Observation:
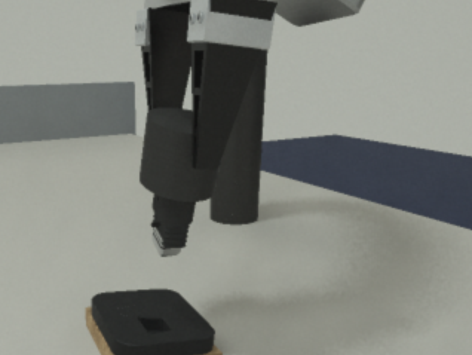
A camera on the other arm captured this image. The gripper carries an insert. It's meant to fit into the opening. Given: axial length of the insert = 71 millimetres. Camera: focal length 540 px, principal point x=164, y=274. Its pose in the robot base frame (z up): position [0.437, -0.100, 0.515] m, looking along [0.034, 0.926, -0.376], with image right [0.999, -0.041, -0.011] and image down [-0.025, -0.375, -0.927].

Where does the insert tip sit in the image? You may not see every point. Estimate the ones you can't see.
x=166, y=249
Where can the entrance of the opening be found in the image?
x=155, y=323
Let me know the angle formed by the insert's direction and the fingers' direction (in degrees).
11 deg
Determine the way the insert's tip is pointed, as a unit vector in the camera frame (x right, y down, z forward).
[-0.14, 0.85, 0.50]
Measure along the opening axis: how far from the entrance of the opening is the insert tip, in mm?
37 mm
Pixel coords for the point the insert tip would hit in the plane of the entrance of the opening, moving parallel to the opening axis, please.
x=161, y=311
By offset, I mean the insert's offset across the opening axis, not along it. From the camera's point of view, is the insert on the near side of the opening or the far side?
The far side.
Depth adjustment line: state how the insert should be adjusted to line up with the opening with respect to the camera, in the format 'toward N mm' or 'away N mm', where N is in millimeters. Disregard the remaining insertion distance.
toward 17 mm
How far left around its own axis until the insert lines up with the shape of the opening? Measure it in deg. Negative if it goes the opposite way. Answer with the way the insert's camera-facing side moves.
-4
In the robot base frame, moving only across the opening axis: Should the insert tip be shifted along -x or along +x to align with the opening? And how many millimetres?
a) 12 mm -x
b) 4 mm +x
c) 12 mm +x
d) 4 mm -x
d
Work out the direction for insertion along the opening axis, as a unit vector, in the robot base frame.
[-0.09, -0.03, -1.00]
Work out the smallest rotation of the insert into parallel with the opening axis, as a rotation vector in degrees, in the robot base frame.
[-10, -3, 1]
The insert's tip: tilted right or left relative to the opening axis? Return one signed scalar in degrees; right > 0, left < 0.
-4
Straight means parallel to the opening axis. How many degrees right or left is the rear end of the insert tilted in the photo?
4° right.
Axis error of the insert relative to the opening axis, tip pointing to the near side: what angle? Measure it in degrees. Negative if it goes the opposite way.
-10
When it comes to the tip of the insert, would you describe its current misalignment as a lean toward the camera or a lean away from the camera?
Away
